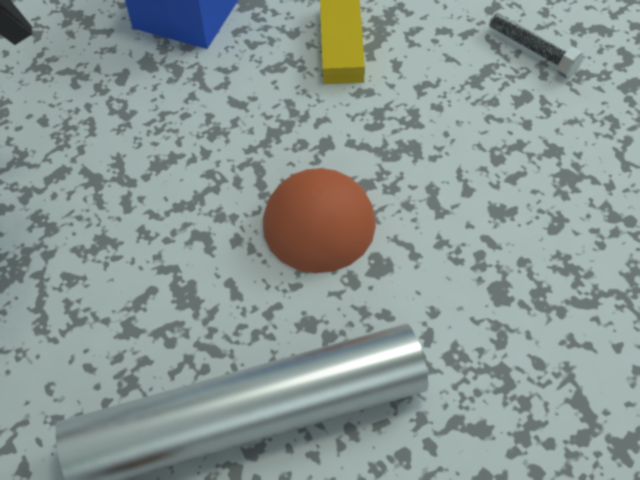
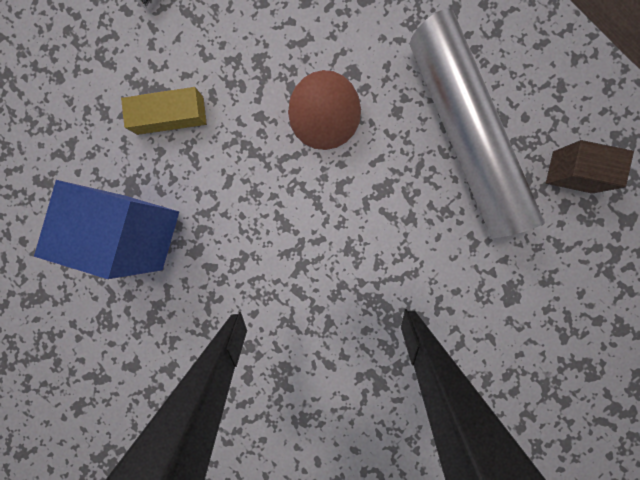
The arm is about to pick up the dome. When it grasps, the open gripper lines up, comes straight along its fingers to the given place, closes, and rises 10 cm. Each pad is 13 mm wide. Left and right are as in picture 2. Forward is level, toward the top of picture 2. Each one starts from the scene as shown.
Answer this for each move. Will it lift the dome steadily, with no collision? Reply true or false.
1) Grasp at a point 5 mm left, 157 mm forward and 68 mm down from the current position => false
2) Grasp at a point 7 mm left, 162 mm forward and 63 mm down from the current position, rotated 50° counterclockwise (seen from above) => false
